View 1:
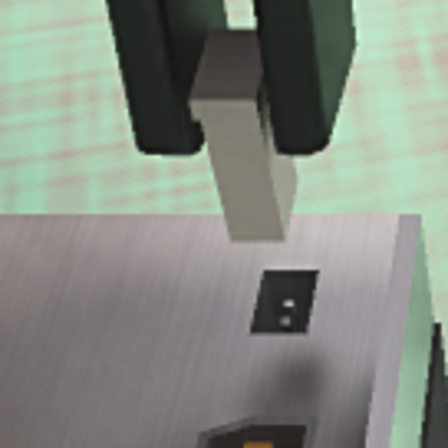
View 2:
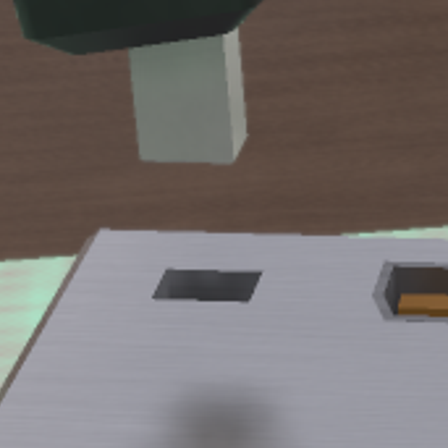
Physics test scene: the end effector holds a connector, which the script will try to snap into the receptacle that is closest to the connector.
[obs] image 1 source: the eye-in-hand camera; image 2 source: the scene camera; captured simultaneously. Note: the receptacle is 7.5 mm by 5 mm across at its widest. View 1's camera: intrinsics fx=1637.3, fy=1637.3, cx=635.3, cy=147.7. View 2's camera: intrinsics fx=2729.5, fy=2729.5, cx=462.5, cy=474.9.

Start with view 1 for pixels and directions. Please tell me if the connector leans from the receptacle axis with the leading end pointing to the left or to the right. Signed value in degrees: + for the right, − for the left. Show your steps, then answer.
Leading end at [265, 213]
10 mm back along its center line: [246, 125]
If it were straight, that would be at [246, 125]
The difference has a component of 0.0 px to the right
At about 12.93 px/mm, that's 0.0 / 12.93 = 0.0 mm
Its tail end leans asin(0.0 / 10) = 0° that way
So: 0

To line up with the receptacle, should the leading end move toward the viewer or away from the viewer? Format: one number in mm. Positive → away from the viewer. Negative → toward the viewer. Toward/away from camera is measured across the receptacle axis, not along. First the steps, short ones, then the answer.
View 1: leading end at [265, 213], receptacle at [284, 300]
View 2: leading end at [194, 151], receptacle at [207, 285]
Let g be the gap along the axis, d the offset away from view 1's camera, and s the offset to the right in view 1
s ≈ 0.0 mm
In view 1 it looks 7.4 mm out along the axis: 0.68 g + 0.74 d = 7.4
In view 2 it looks 0.0 mm across the axis (right is positive): -1.0 d - 0.05 s = 0.0
Solving: g = 10.9 mm, d = 0.0 mm
So: 0.0

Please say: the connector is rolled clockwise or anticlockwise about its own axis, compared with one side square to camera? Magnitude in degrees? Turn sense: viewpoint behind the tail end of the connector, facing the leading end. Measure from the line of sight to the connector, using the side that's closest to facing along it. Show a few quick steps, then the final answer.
Across its leading end, its midline runs from [238, 213] to [292, 213]
Square to the camera, that would run from [238, 219] to [292, 208]
So it's rolled about 18° clockwise
So: Clockwise, 18 deg
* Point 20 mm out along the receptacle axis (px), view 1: [248, 135]
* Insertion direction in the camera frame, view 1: [0.00, 0.73, 0.69]
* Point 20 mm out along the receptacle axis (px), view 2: [183, 35]
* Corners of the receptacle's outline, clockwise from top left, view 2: [166, 268], [262, 271], [249, 302], [150, 299]
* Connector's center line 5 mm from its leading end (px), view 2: [188, 87]
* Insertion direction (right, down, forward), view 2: [0.04, 0.86, 0.51]
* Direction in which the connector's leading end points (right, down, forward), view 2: [0.04, 0.86, 0.51]
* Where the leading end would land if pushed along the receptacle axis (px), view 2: [207, 285]
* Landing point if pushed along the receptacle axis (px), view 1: [284, 300]
